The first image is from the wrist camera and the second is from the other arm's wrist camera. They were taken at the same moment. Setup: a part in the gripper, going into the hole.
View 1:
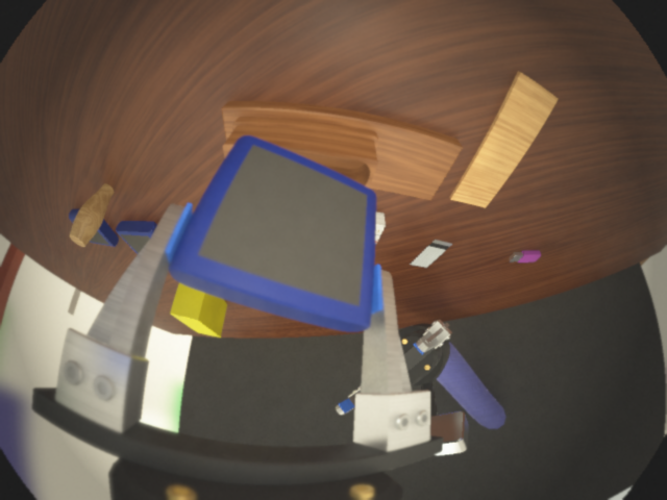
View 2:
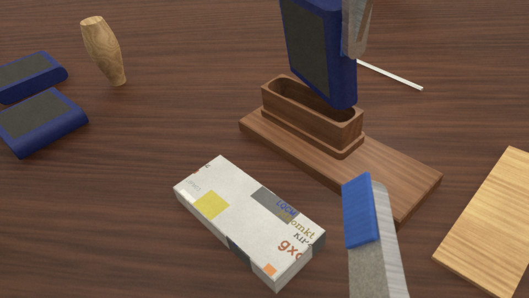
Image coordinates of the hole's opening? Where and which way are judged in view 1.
(297, 168)

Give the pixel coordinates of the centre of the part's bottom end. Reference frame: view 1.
(307, 173)

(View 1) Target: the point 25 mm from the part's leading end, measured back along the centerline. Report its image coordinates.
(292, 225)

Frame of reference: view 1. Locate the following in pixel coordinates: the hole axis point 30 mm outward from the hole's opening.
(284, 222)

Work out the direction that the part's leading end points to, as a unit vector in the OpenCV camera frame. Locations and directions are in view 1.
[0.13, -0.87, 0.48]

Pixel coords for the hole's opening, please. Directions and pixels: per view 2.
(308, 97)

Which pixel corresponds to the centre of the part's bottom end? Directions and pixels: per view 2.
(320, 84)

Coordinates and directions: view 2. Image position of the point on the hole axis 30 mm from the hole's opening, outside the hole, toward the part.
(307, 51)

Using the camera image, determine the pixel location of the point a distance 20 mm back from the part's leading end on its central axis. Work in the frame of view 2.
(317, 52)

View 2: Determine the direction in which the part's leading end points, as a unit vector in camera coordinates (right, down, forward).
[0.19, 0.73, 0.65]

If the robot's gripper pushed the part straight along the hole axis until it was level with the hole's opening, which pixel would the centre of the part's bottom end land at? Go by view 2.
(320, 97)

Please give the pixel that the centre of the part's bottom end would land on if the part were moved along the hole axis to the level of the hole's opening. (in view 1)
(310, 159)

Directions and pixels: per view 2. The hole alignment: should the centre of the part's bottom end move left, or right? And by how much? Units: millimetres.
7.2 mm left

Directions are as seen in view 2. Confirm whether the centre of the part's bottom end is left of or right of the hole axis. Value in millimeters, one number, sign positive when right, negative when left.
+7.2

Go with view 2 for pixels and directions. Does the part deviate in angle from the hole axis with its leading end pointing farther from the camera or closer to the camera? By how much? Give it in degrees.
0°

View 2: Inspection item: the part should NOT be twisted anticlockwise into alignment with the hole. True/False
False

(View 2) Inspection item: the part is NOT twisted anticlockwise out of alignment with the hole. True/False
True

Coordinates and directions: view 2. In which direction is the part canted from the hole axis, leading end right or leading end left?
Right

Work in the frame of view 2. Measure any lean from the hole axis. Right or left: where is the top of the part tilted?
left

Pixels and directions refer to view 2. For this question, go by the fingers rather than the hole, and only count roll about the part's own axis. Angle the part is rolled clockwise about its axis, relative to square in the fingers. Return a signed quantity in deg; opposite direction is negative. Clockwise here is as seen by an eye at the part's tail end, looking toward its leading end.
0
